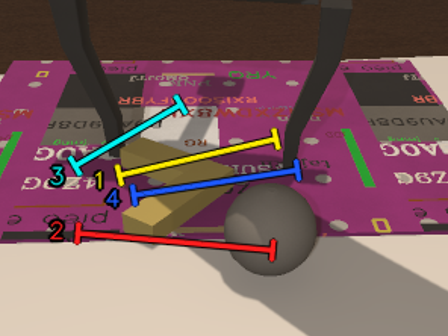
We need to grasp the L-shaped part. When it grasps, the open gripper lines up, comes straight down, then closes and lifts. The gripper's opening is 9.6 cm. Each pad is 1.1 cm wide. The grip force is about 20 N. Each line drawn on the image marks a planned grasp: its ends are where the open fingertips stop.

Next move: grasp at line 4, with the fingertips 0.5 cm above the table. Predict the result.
It's held firmly, and lifts cleanly.
